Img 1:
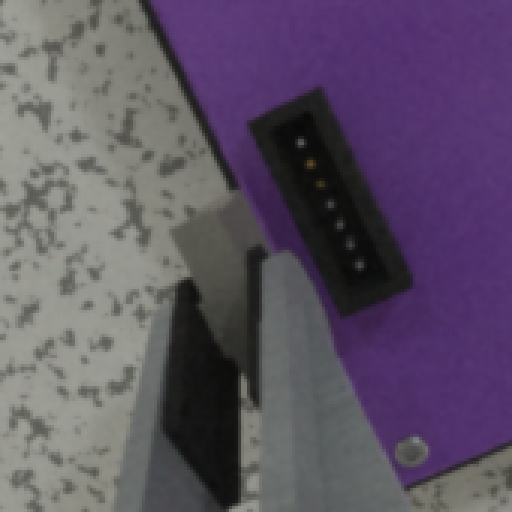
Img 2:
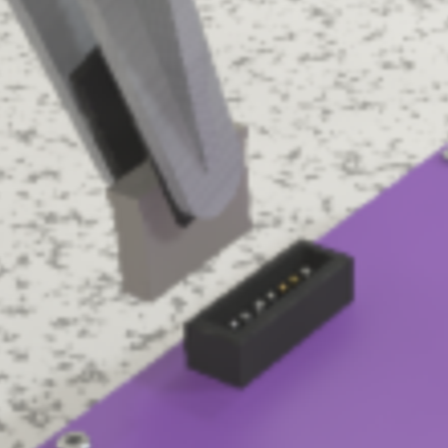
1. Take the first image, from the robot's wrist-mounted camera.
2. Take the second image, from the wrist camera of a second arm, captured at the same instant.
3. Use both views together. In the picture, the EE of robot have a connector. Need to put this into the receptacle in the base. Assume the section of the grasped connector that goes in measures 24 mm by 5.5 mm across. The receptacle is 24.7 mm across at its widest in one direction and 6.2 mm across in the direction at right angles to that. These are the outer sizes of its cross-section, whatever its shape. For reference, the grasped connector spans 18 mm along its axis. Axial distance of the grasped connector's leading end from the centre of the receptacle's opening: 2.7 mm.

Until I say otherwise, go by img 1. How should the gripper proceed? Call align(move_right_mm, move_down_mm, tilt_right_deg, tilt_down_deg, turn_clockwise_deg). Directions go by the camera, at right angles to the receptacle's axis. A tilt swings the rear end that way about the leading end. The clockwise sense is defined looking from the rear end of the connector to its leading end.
align(8.4, -9.2, 1, -2, 0)
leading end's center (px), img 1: (263, 278)
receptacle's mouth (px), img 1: (330, 206)
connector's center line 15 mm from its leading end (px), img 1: (246, 312)
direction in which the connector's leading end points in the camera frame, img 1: [0.13, -0.14, 0.98]
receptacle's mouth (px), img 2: (270, 287)
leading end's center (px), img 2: (189, 262)
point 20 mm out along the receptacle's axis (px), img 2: (266, 168)
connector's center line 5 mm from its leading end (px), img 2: (186, 233)
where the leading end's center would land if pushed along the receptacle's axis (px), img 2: (190, 277)
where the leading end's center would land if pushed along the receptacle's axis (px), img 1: (266, 274)
